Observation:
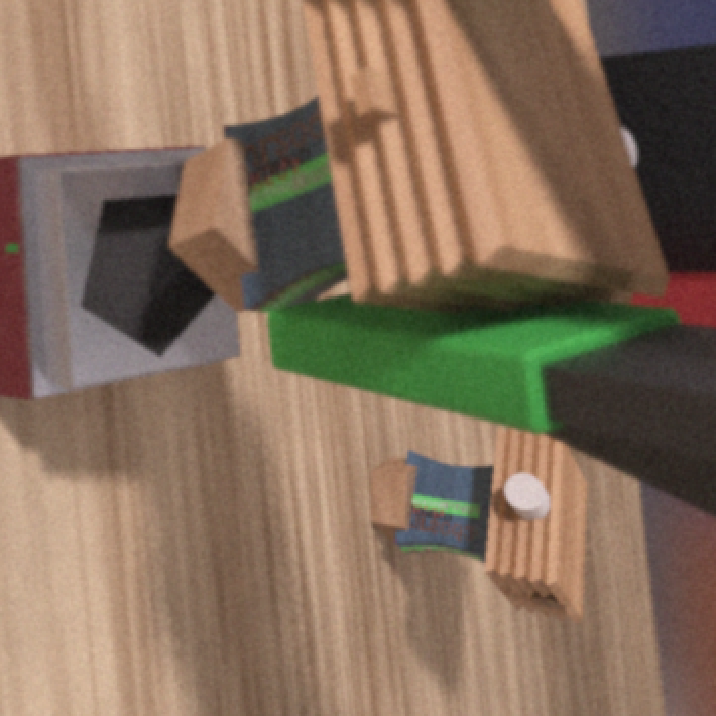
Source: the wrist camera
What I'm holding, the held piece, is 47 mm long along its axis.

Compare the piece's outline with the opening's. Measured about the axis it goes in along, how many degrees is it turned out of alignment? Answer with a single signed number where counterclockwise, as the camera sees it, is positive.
-12 degrees
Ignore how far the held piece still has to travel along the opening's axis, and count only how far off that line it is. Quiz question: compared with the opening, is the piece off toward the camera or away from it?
Away from it
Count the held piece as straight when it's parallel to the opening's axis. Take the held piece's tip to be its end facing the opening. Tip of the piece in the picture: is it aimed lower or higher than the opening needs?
lower
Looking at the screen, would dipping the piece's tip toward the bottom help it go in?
No
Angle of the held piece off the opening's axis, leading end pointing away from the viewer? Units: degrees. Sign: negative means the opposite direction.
-6
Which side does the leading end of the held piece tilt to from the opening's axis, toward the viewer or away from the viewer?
Toward
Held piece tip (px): (224,232)
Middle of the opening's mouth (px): (154,267)
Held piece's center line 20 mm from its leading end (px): (335,186)
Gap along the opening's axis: 8.6 mm
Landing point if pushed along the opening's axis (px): (189,231)
